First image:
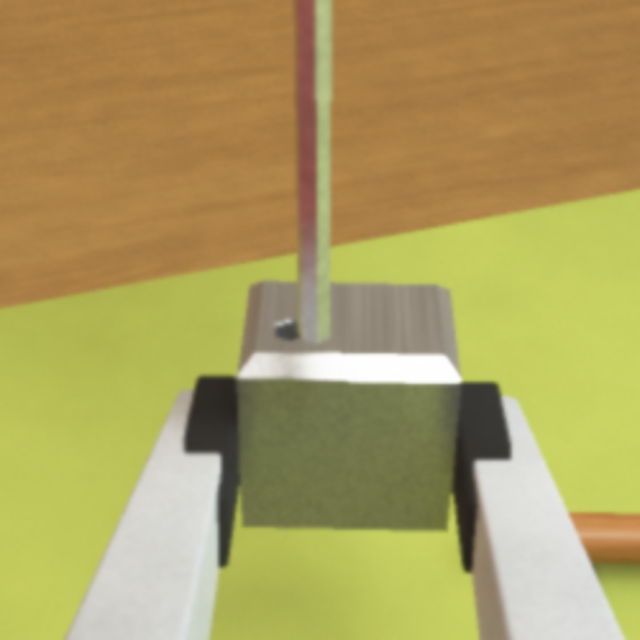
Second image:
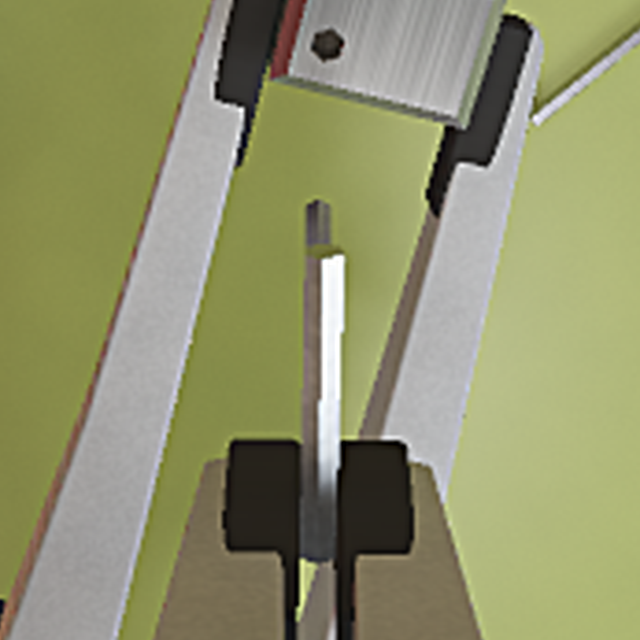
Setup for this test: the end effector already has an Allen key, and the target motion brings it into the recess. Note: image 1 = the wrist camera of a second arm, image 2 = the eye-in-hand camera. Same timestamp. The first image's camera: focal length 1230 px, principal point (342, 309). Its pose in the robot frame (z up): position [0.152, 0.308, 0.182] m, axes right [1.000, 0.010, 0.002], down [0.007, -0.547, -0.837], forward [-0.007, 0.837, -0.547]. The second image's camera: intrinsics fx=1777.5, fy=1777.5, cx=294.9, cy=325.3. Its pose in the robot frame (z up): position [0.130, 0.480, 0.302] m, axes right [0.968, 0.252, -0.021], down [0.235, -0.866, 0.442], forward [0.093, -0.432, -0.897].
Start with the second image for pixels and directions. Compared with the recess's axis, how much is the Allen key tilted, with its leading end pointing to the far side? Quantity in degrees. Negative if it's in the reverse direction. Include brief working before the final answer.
If it were straight, the Allen key would be seen about 23° from end-on
It's seen about 22° from end-on
Its back end leans 23 - 22 = 1° to the near side, so its leading end points to the far side
Final answer: 1

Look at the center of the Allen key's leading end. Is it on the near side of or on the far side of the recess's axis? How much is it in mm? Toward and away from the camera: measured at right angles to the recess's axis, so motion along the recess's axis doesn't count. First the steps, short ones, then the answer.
The second image: leading end at (317, 211), recess at (327, 45)
The first image: leading end at (314, 335), recess at (290, 330)
Let g be the gap along the axis, d the offset away from the second image's camera, and s the offset to the right in the second image
s ≈ -1.7 mm
In the second image it looks 18.5 mm out along the axis: 0.3 g + 0.95 d + 0.01 s = 18.5
In the first image it looks -0.5 mm out along the axis: 0.83 g - 0.54 d + 0.14 s = -0.5
Solving: g = 10.3 mm, d = 16.3 mm
Final answer: 16.3 mm to the far side

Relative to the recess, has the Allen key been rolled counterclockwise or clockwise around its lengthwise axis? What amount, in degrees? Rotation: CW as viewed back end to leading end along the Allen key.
Unclear from this view: probably between 12° clockwise and 20° counterclockwise. A closer look or another angle would help.
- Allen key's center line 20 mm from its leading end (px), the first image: (313, 142)
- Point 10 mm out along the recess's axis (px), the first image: (290, 252)
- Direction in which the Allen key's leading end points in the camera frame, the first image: [-0.01, 0.85, 0.53]
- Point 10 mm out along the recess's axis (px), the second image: (328, 73)
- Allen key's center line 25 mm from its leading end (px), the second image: (317, 302)
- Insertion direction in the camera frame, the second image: [0.00, -0.45, 0.90]
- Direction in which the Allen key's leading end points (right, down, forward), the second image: [0.01, -0.43, 0.90]
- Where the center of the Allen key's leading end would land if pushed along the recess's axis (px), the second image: (317, 177)
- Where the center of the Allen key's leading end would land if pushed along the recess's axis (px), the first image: (313, 420)

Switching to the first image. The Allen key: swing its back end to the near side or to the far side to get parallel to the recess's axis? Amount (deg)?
1° to the near side

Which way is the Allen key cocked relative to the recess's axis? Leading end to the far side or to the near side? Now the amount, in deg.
1° to the near side
